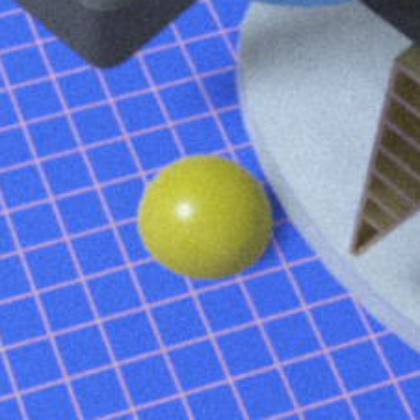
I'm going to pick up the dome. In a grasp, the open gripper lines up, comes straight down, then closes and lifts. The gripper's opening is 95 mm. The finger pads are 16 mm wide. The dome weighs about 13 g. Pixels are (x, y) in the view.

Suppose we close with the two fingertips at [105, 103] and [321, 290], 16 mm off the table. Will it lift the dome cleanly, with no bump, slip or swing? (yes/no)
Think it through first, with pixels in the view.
Way in: clear.
The fingers overlap it by 6 mm from their tips.
They meet a corner or a slope.
That's too steep for friction to hold.
Answer: no
